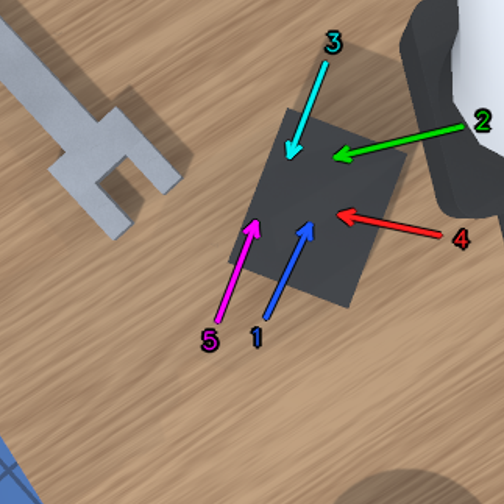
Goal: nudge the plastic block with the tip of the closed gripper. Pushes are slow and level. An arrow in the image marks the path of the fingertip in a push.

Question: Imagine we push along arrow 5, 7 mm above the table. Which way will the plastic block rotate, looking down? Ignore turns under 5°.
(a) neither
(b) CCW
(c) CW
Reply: c
